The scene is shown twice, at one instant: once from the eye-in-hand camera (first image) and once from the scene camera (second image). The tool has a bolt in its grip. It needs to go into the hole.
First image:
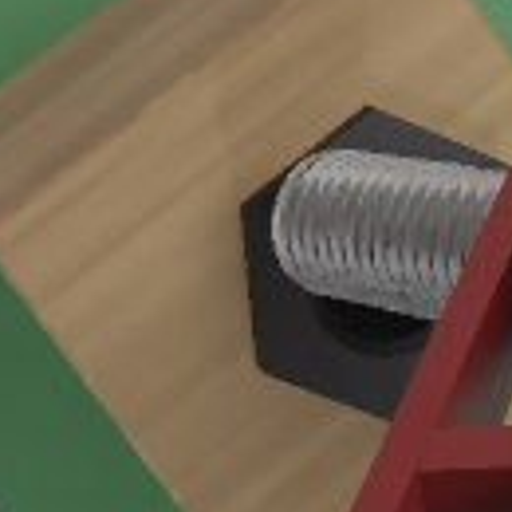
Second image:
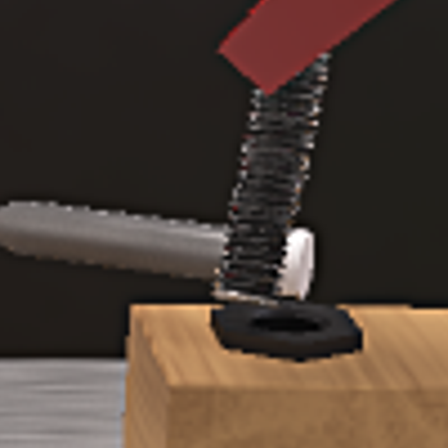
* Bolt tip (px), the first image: (327, 219)
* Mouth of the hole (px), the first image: (391, 268)
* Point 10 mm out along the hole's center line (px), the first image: (428, 293)
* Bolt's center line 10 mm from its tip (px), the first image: (414, 235)
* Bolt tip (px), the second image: (244, 302)
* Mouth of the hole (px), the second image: (286, 319)
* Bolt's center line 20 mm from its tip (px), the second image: (274, 162)
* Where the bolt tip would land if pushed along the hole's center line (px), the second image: (243, 323)
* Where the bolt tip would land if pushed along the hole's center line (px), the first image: (318, 213)
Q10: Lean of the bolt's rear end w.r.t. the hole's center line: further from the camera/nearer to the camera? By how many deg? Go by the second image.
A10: Further, 20°
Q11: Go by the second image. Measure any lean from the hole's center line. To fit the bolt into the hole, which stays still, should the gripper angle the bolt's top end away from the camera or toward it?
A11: Angle the top end 20 degrees toward the camera.
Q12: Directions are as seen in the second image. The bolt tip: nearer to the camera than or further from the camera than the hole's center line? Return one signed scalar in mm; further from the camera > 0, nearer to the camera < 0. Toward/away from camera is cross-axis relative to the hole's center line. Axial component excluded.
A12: -3.1
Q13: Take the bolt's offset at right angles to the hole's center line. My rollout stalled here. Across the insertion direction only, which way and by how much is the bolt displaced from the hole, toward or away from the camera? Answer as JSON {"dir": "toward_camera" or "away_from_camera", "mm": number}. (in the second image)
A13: {"dir": "toward_camera", "mm": 3.1}
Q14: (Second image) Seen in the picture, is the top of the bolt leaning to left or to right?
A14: right
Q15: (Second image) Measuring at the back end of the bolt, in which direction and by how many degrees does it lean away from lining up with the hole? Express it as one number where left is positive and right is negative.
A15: -8°
